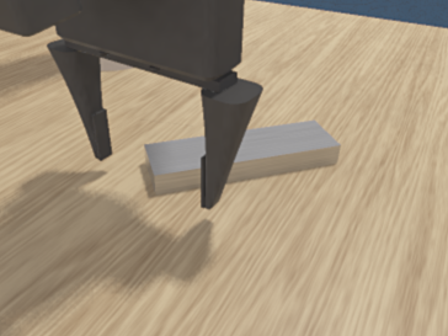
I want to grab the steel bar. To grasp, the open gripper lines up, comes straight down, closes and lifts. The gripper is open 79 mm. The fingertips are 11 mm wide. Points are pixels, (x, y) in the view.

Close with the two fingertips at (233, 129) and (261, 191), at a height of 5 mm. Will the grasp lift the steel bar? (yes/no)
yes
